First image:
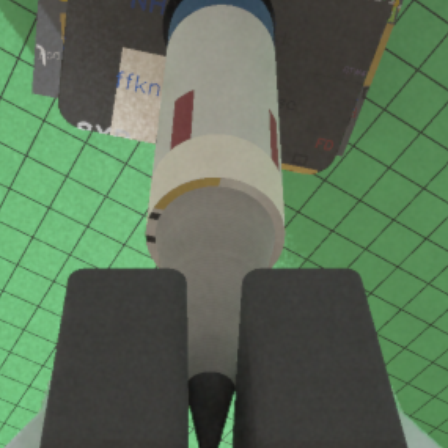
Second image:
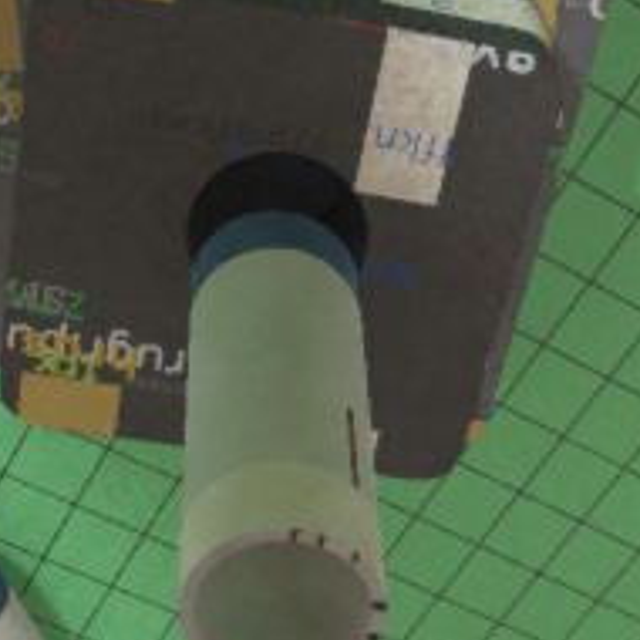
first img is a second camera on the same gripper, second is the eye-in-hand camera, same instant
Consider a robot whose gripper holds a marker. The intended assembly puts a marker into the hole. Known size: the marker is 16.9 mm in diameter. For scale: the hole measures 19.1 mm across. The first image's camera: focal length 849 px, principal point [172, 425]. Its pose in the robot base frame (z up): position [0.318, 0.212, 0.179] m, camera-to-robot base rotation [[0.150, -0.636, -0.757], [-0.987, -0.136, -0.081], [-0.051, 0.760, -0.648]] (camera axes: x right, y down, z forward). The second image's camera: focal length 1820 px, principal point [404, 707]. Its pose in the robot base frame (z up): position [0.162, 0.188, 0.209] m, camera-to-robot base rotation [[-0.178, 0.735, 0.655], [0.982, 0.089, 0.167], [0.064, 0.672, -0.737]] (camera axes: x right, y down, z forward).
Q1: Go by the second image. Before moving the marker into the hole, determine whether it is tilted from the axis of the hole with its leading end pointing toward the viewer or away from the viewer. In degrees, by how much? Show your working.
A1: If it were straight, the marker would be seen about 29° from end-on
It's seen about 29° from end-on
Its back end leans 29 - 29 = 0°
Answer: 0 deg

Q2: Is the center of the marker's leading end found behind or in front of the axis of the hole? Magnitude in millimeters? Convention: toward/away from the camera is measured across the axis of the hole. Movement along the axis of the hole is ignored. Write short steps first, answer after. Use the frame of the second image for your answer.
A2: The second image: leading end at [275, 282], hole at [277, 237]
The first image: leading end at [221, 34], hole at [218, 28]
Let g be the gap along the axis, d the offset away from the second image's camera, and s the offset to the right in the second image
s ≈ -0.4 mm
In the second image it looks 4.4 mm out along the axis: 0.47 g + 0.88 d = 4.4
In the first image it looks 0.9 mm out along the axis: 0.41 g - 0.91 d = 0.9
Solving: g = 6.1 mm, d = 1.8 mm
Answer: behind, 1.8 mm
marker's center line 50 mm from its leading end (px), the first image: [215, 220]
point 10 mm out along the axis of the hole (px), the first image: [217, 57]
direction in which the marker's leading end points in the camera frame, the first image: [0.05, -0.76, 0.65]
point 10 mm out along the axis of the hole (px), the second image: [278, 285]
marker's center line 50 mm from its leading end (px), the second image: [282, 585]
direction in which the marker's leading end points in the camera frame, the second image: [-0.06, -0.67, 0.74]
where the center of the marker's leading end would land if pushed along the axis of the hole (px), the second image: [274, 253]
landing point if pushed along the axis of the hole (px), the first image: [221, 18]

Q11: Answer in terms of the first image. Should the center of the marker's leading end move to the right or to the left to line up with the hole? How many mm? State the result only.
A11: left, 0.4 mm
